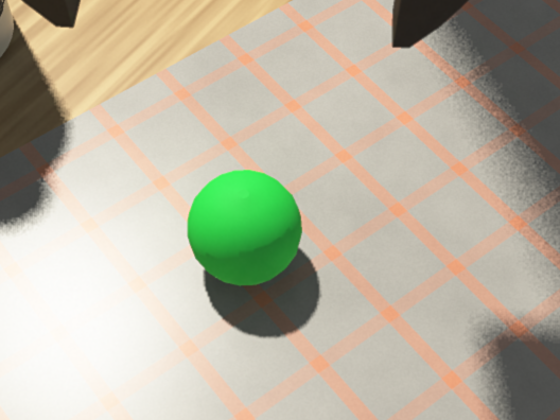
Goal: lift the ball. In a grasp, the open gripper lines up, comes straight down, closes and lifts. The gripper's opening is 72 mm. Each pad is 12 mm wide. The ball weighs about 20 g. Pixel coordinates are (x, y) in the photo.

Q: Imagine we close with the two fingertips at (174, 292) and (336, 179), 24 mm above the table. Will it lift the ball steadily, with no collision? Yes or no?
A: Yes
